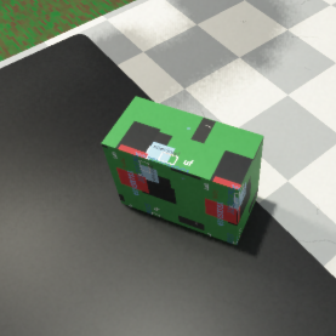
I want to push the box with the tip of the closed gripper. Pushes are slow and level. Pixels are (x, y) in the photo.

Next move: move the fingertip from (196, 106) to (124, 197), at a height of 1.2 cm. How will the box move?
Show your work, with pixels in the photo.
In the photo, it goes mostly down.
The center of mass is at (186, 172). Projected to the push's height, it's at (188, 188).
The push's line passes left of the center of mass.
Pushing down, left of the center of mass, turns it counterclockwise.
Answer: It slides, and turns counterclockwise by about 60° (seen from above).
